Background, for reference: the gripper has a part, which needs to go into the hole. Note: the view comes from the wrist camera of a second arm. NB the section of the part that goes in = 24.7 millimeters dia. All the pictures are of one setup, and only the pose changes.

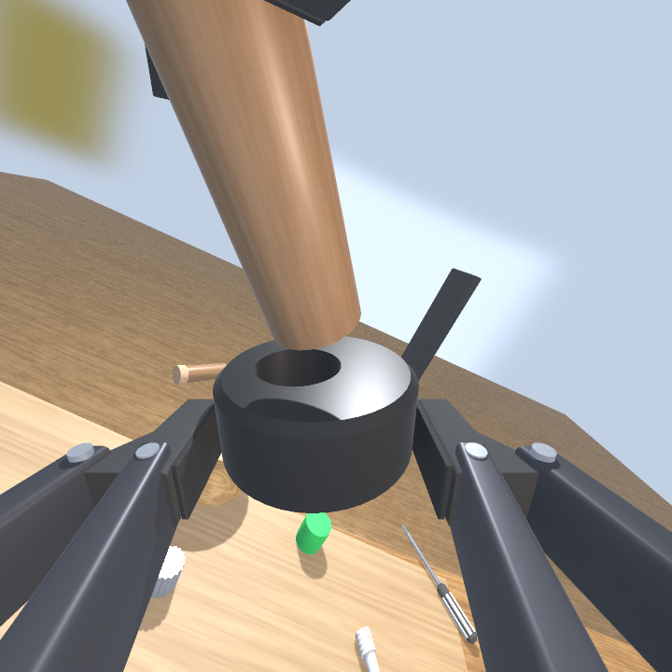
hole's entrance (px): (298, 364)
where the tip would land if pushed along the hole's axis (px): (316, 373)

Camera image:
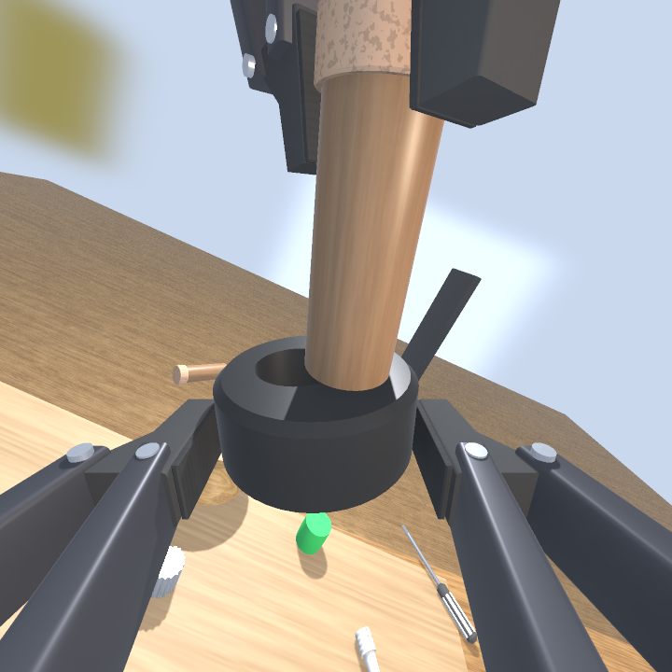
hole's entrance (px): (298, 364)
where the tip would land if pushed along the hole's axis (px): (347, 370)

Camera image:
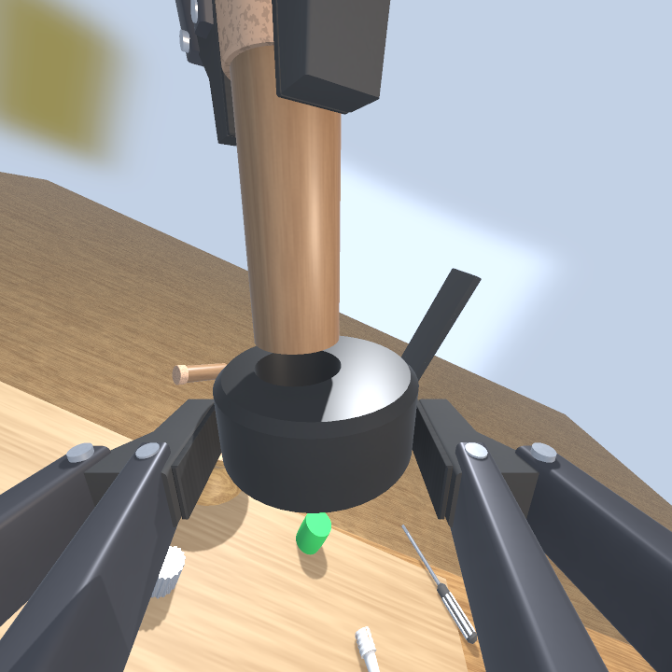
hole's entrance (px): (298, 364)
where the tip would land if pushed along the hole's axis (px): (298, 364)

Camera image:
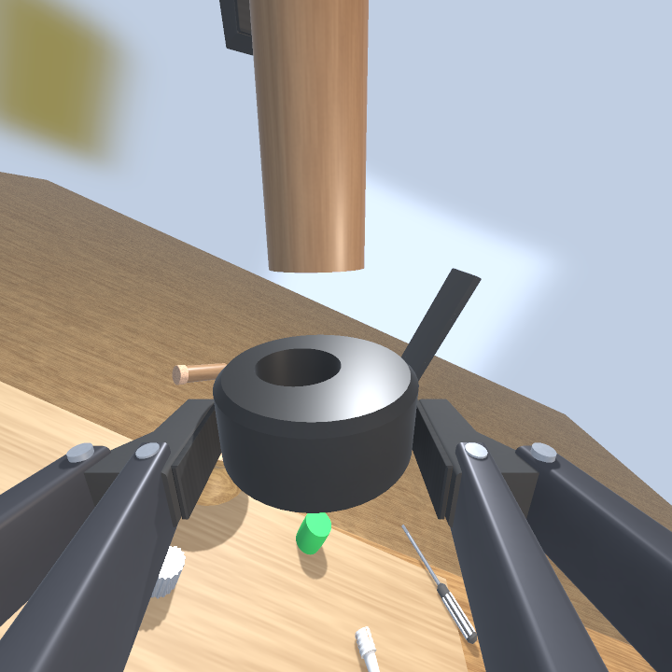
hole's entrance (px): (298, 364)
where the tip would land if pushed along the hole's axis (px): (318, 370)

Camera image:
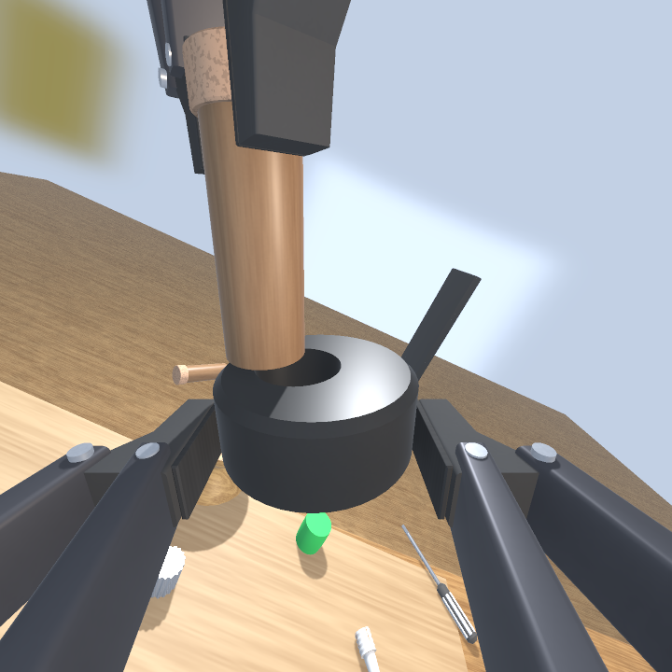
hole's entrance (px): (298, 364)
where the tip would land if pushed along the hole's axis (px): (266, 356)

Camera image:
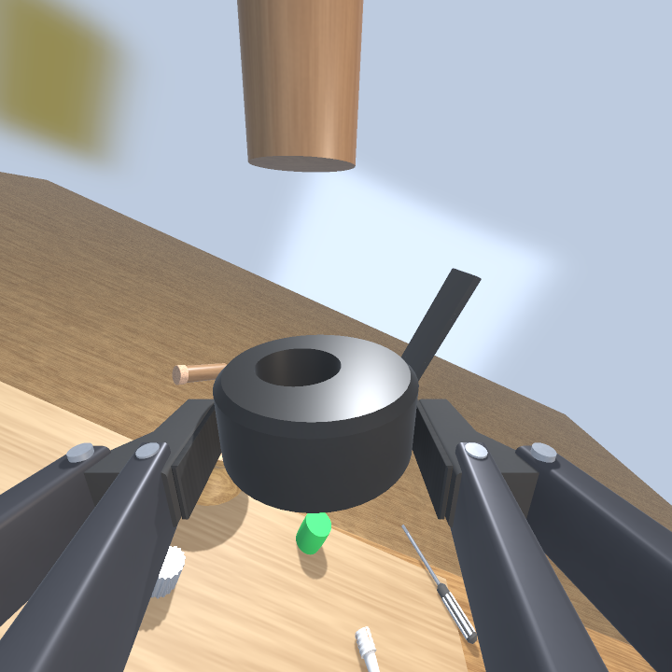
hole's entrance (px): (298, 364)
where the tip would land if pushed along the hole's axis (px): (308, 370)

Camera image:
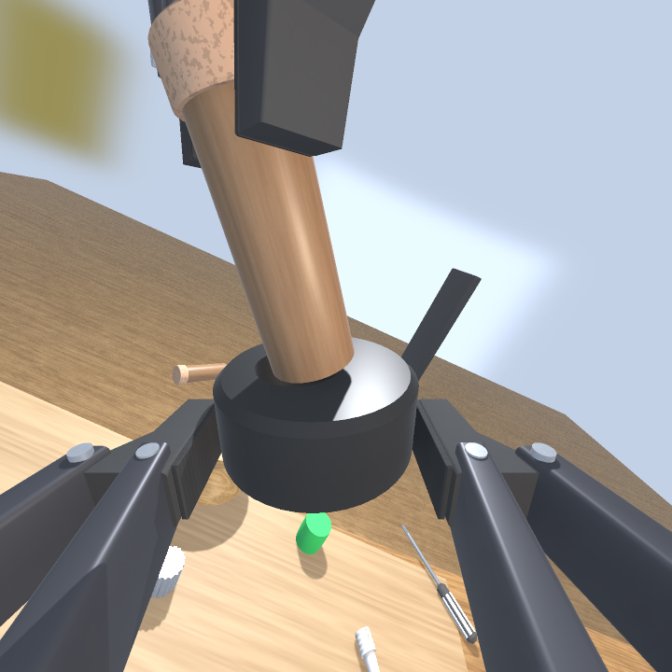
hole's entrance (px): (298, 364)
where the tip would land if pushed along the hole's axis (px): (313, 367)
